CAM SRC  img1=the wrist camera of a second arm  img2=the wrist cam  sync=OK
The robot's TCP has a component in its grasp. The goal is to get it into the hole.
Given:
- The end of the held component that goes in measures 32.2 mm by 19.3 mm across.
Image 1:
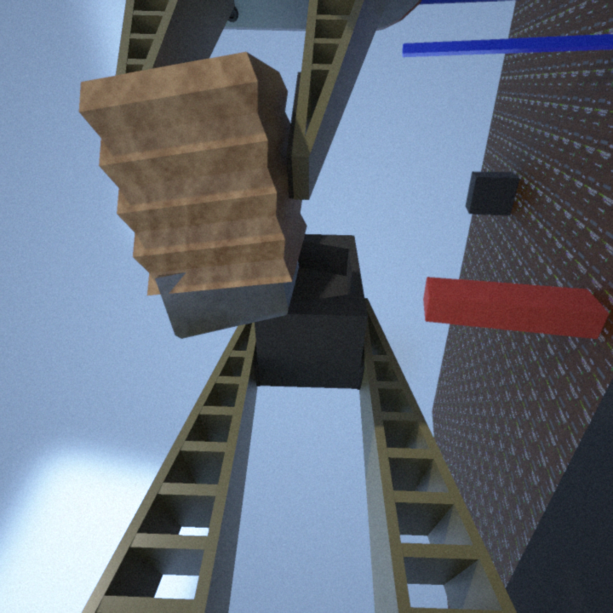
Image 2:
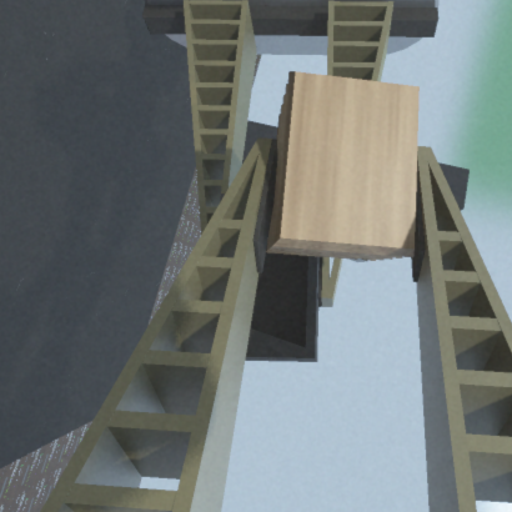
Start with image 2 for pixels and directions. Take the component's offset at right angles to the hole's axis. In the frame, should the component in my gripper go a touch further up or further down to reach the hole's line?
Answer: down

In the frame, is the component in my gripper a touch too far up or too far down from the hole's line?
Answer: up

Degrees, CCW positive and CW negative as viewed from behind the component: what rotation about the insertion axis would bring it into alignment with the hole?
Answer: 2°

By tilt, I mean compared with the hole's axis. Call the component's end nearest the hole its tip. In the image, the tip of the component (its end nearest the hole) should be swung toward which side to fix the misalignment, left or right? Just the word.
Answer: right

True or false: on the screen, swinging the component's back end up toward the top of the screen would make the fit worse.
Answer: False

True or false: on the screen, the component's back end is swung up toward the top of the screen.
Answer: False

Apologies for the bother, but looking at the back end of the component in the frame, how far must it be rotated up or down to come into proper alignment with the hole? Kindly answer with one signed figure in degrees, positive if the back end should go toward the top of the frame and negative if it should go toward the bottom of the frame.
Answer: +10°

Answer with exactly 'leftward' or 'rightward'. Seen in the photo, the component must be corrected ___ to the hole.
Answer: leftward
